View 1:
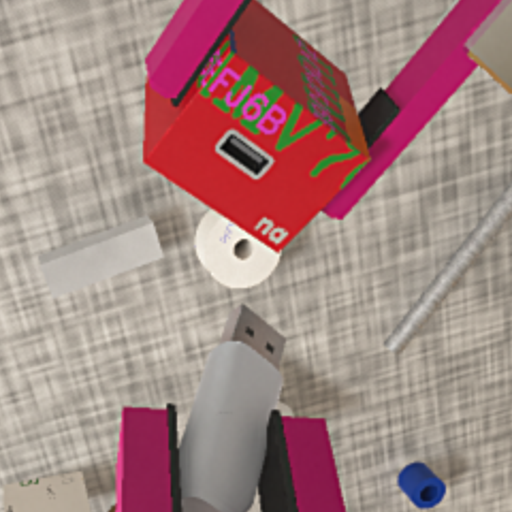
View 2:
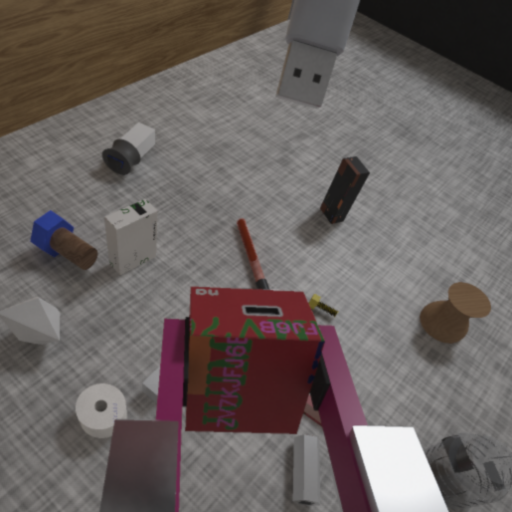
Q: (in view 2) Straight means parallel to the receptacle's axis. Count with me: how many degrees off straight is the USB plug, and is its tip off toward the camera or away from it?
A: 12.7 degrees, toward the camera.
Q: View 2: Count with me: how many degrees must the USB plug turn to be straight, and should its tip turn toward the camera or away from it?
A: 12.7 degrees, away from the camera.
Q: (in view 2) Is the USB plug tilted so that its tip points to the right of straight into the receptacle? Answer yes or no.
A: no
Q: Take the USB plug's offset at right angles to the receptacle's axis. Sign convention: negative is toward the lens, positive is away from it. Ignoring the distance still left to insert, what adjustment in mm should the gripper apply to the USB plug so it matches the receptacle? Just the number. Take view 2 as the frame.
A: -1
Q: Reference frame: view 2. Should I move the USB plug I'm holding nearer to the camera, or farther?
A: I should move it nearer.
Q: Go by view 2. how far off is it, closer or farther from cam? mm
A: farther, 1 mm
